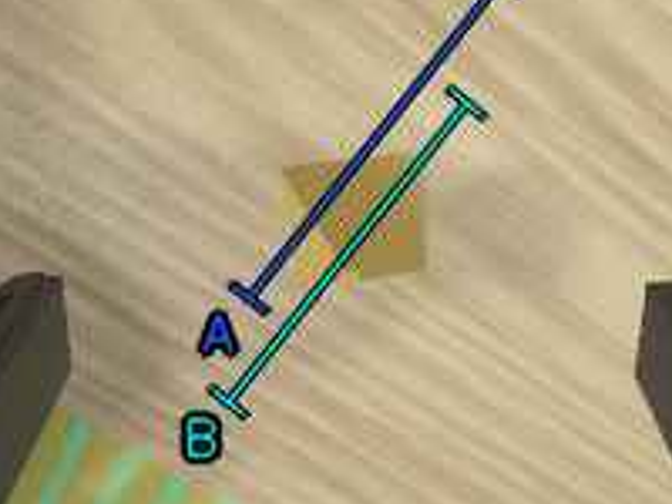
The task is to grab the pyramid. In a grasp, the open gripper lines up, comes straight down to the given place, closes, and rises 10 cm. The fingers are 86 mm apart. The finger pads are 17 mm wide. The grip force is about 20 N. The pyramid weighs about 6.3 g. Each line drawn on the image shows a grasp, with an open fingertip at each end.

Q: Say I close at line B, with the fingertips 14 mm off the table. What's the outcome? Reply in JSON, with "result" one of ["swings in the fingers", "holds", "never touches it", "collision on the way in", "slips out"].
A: {"result": "slips out"}
